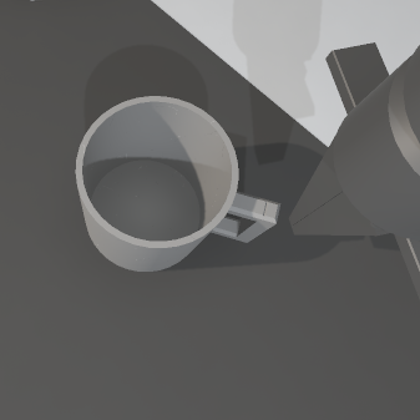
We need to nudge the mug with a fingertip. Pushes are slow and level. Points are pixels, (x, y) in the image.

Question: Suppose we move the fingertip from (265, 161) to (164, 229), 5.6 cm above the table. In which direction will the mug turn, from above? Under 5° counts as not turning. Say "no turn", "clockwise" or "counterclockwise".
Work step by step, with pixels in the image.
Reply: In the image, it goes mostly left.
The center of mass is at (157, 200). Projected to the push's height, it's at (161, 189).
The push's line passes below the center of mass.
Pushing left, below the center of mass, turns it clockwise.
Answer: clockwise
